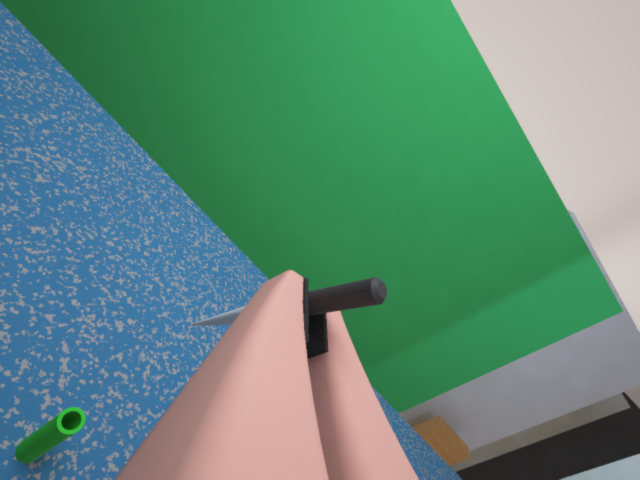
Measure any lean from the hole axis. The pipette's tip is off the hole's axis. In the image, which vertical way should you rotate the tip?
Down

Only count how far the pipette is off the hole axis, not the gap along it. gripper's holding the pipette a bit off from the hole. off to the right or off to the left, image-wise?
to the left

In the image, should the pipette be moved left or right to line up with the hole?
Right

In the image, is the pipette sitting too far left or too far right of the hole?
Left
